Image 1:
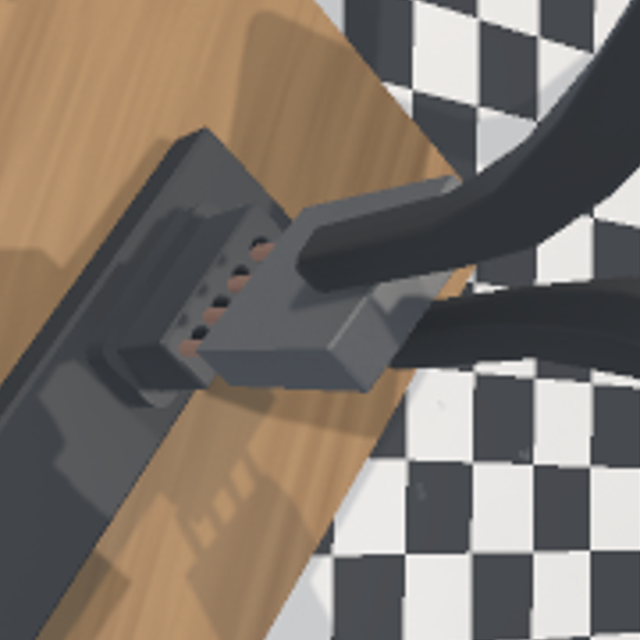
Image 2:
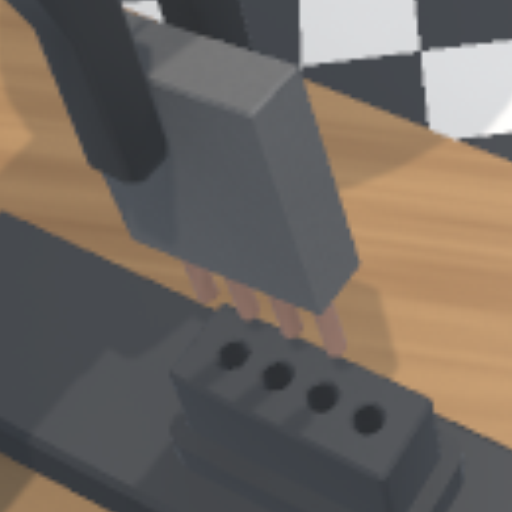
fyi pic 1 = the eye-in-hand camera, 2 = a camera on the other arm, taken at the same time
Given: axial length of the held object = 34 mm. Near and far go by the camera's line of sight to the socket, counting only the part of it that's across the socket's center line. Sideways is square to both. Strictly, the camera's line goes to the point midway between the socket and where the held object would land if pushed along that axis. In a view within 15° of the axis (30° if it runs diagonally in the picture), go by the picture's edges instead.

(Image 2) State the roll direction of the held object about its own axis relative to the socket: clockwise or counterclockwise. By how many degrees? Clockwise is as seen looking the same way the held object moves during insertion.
1° clockwise
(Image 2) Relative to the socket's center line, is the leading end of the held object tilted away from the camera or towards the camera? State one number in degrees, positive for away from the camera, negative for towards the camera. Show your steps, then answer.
Leading end at (271, 320)
30 mm back along its center line: (183, 93)
If it were straight, that would be at (210, 117)
The difference has a component of 32.3 px away from the camera
At about 9.22 px/mm, that's 32.3 / 9.22 = 3.5 mm
Its tail end leans asin(3.5 / 30) = 7° that way, so its leading end points towards the camera
Answer: -7
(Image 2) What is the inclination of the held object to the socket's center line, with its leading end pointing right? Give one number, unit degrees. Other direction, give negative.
+3
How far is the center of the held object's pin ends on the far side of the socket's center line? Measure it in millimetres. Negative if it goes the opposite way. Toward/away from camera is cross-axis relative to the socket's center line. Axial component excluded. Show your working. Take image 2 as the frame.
Image 2: leading end at (271, 320), socket at (298, 385)
Image 1: leading end at (222, 300), socket at (232, 293)
Let g be the gap along the axis, d the offset away from image 2's camera, and s the offset to the right in image 2
s ≈ -0.8 mm
In image 2 it looks 6.6 mm out along the axis: 0.52 g + 0.85 d = 6.6
In image 1 it looks -1.3 mm out along the axis: 0.61 g - 0.79 d + 0.03 s = -1.3
Solving: g = 4.4 mm, d = 5.0 mm
Answer: +5.0
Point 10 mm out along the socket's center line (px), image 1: (283, 283)
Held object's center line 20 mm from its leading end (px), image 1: (320, 290)
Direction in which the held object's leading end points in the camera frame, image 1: [-0.36, -0.05, 0.93]
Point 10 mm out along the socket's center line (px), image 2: (282, 329)
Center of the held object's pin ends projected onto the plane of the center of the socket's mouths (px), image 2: (278, 344)
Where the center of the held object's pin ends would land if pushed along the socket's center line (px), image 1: (201, 304)
